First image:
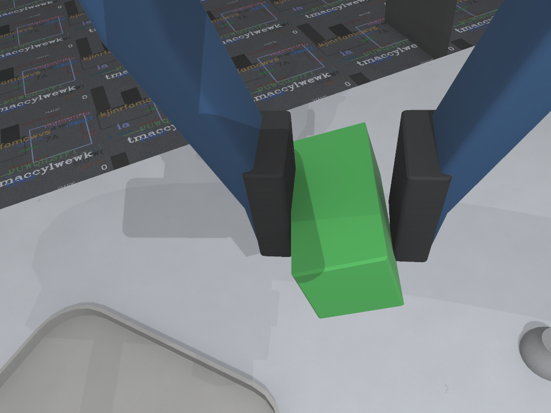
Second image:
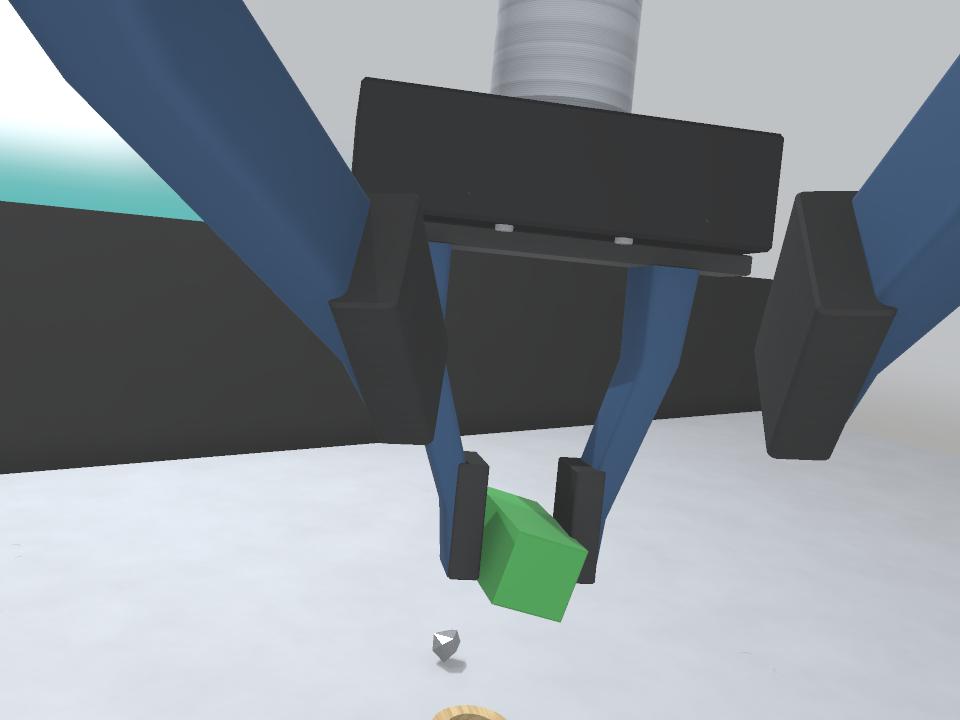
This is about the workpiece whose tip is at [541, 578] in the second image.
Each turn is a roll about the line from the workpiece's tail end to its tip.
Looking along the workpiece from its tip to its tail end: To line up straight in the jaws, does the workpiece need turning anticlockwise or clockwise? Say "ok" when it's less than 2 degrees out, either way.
anticlockwise
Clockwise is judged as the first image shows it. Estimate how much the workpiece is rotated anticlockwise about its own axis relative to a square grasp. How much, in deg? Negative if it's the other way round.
15.4
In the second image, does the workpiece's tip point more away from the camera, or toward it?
toward
